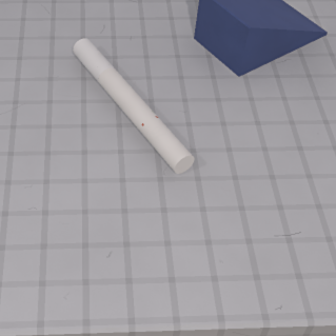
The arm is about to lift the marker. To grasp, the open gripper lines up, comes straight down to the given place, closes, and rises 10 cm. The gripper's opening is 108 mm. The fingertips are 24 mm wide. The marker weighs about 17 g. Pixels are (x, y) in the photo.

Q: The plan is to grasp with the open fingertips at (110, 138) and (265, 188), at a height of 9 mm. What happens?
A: It slips out as the fingers close.
